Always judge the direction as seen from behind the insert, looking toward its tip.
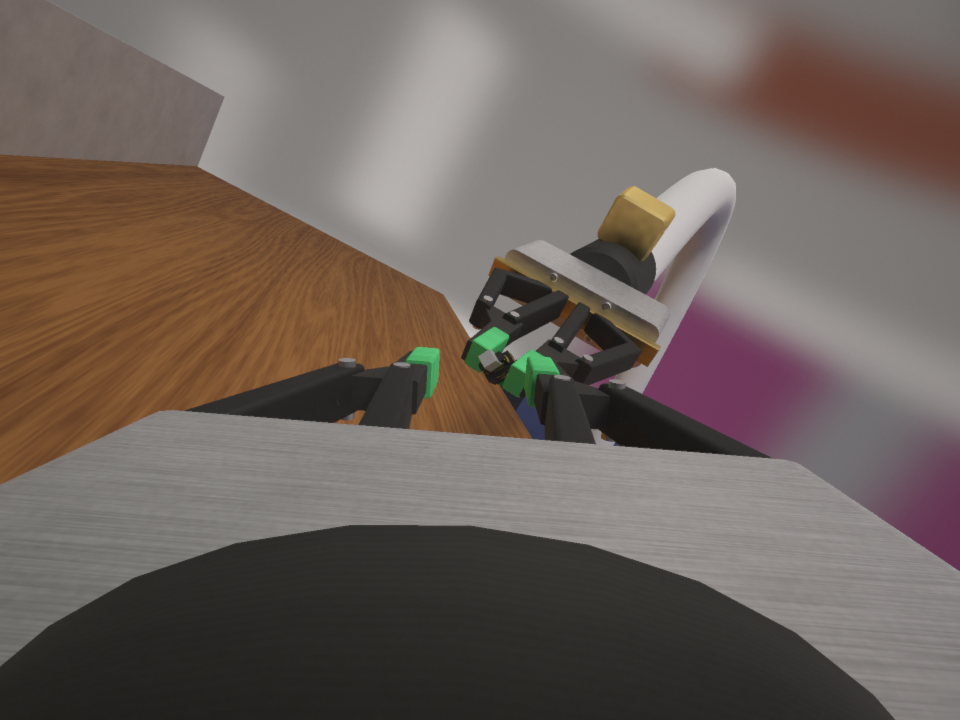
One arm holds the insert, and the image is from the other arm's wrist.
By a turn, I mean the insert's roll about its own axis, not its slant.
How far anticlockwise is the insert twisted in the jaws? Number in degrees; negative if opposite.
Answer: 27
